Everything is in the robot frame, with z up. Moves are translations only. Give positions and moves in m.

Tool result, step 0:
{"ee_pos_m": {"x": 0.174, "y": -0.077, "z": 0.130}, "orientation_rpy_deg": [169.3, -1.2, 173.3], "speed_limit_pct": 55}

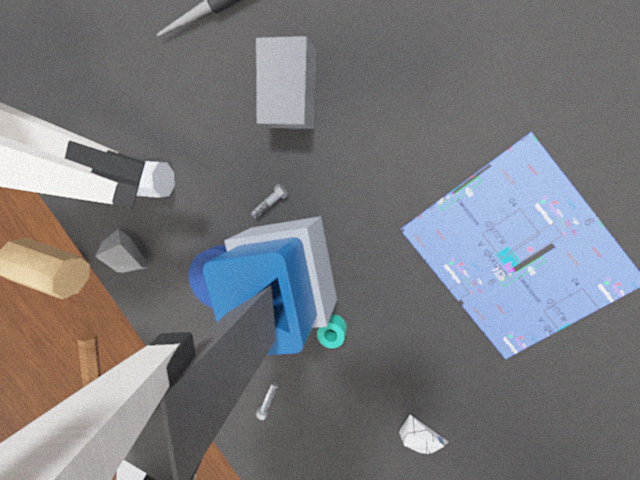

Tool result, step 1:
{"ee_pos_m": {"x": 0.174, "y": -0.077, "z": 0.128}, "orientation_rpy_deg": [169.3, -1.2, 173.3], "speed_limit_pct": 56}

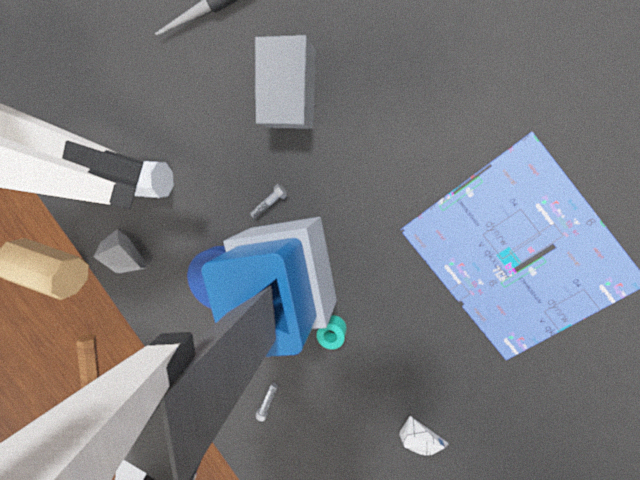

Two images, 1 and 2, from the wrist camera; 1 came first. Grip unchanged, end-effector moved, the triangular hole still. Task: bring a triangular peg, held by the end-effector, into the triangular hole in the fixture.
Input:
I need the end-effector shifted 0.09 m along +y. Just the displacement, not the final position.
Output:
{"x": 0.000, "y": 0.090, "z": 0.000}

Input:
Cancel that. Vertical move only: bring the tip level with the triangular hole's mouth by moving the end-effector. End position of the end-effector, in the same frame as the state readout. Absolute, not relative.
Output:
{"x": 0.174, "y": -0.077, "z": 0.126}
